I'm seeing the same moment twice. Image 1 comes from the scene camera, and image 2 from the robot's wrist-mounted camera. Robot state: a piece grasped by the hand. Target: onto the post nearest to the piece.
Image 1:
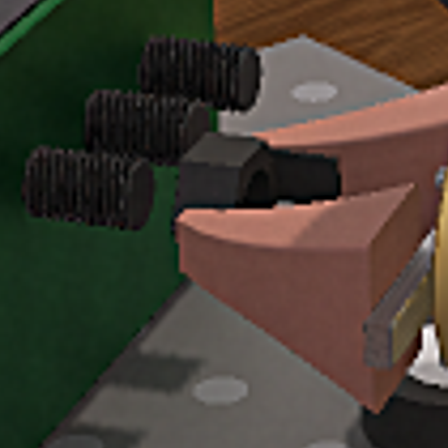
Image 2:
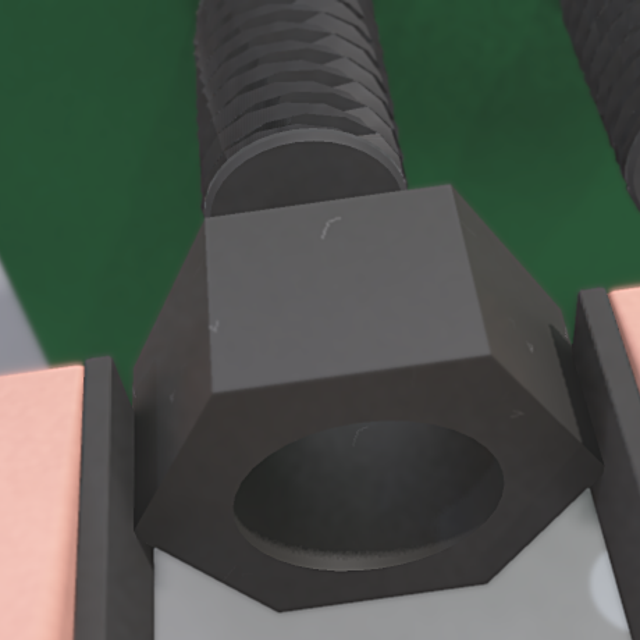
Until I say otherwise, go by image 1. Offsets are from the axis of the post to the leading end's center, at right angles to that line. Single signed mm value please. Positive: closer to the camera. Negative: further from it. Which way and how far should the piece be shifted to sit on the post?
1.5

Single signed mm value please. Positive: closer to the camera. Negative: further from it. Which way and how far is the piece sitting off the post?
-1.5

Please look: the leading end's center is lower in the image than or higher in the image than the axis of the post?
Higher

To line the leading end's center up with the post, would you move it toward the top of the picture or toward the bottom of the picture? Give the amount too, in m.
Down, 0.0006 m

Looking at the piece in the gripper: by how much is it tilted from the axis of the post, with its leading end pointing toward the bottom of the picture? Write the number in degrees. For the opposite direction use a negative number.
0.0
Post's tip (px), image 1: (141, 195)
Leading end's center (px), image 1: (196, 199)
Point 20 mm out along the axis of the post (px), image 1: (229, 207)
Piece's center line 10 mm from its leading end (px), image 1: (240, 205)
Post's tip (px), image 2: (307, 217)
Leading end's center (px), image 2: (346, 335)
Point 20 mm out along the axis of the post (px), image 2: (334, 433)
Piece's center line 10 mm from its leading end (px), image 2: (362, 454)
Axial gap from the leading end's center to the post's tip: 0.0119 m
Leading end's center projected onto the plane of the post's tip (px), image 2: (329, 215)
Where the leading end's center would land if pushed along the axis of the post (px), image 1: (144, 192)
